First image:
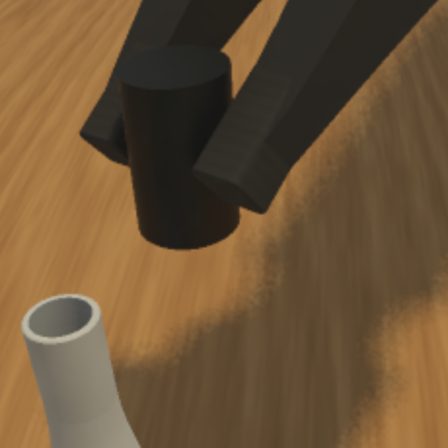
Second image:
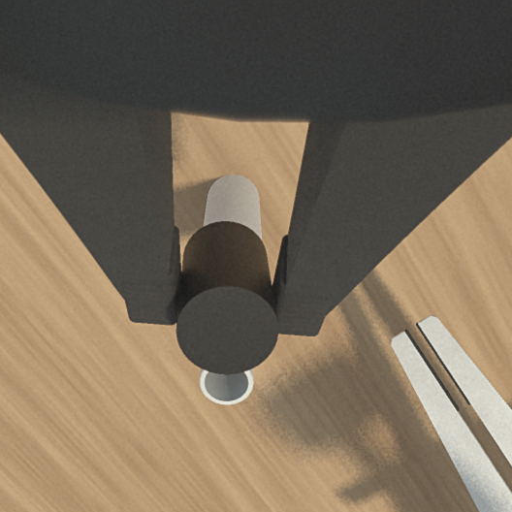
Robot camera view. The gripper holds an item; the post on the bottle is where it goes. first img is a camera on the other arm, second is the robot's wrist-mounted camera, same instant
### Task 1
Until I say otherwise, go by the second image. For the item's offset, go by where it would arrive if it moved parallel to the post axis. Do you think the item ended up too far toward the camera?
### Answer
Yes
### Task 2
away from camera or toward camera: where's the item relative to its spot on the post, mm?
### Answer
toward camera, 30.1 mm
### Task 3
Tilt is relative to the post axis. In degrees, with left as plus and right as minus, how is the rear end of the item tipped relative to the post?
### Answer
-2°
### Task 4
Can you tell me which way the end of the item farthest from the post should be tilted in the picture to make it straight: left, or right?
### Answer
Left
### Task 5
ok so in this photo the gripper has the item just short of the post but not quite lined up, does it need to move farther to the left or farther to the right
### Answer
farther to the right
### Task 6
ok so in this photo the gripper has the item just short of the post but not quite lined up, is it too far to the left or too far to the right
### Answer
too far to the left
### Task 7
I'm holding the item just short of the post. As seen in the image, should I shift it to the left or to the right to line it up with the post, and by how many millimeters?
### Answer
To the right, 1.5 mm
